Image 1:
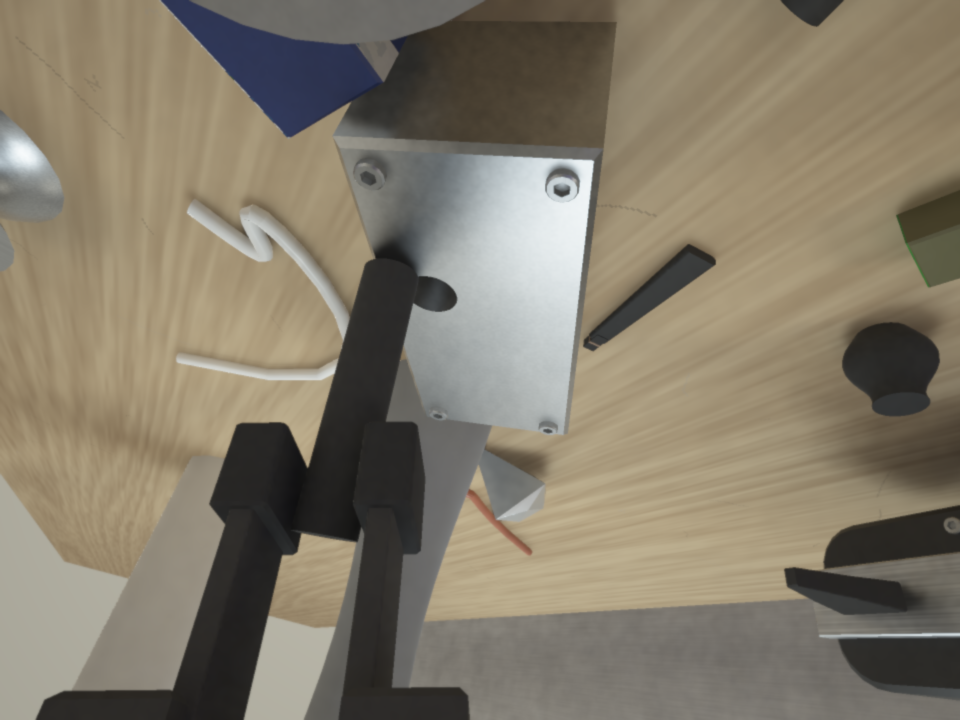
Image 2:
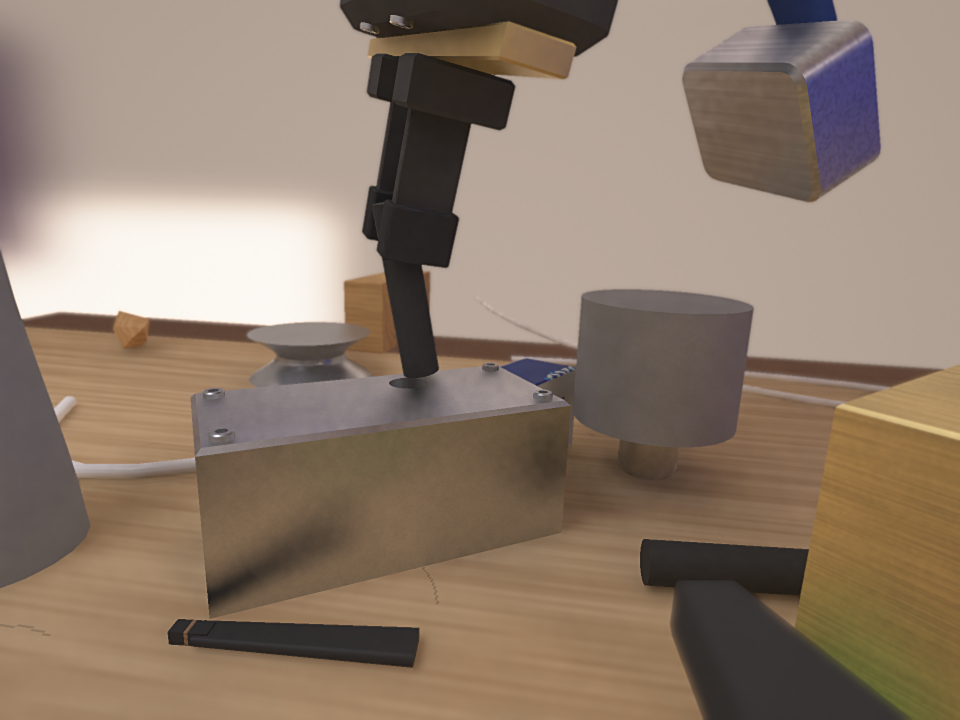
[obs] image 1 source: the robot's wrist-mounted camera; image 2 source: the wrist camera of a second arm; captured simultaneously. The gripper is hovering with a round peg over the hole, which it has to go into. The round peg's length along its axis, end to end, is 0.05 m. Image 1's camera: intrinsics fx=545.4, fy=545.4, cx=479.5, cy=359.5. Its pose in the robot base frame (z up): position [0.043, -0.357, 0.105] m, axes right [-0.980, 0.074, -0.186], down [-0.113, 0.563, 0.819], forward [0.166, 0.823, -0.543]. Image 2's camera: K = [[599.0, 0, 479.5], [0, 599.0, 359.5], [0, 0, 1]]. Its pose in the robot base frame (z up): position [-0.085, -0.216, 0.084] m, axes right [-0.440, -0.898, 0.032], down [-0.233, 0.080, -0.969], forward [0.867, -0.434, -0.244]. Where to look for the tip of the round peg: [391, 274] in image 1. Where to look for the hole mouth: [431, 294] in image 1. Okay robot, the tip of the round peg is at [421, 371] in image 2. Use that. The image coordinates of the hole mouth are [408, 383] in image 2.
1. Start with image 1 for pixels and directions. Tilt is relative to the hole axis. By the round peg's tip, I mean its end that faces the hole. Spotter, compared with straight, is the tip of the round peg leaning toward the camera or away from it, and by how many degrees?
Toward the camera, 10°

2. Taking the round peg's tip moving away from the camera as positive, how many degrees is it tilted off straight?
-10°

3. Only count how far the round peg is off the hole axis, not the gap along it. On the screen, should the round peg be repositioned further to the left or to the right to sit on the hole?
It should be repositioned further to the right.

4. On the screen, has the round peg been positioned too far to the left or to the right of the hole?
It has been positioned too far to the left.

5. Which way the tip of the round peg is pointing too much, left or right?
It points too much to the left.

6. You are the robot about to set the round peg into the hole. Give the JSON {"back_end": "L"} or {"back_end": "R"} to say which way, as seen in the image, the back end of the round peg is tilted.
{"back_end": "R"}

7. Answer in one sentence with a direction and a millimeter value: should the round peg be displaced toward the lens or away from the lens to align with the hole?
It should be displaced 3.4 mm away from the lens.

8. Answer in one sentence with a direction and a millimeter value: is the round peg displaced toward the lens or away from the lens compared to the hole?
It is displaced 3.4 mm toward the lens.

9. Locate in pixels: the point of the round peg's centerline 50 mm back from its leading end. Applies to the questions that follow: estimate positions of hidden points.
[324, 535]

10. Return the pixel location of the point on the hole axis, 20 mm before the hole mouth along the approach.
[405, 375]

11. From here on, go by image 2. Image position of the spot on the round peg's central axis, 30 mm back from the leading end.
[404, 273]

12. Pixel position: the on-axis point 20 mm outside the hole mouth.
[408, 314]

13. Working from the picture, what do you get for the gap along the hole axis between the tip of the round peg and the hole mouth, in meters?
0.0012 m

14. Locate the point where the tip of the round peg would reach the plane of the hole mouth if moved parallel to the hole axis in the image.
[421, 374]

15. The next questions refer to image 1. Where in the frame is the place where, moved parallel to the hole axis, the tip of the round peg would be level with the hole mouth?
[393, 269]

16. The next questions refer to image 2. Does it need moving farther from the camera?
No.
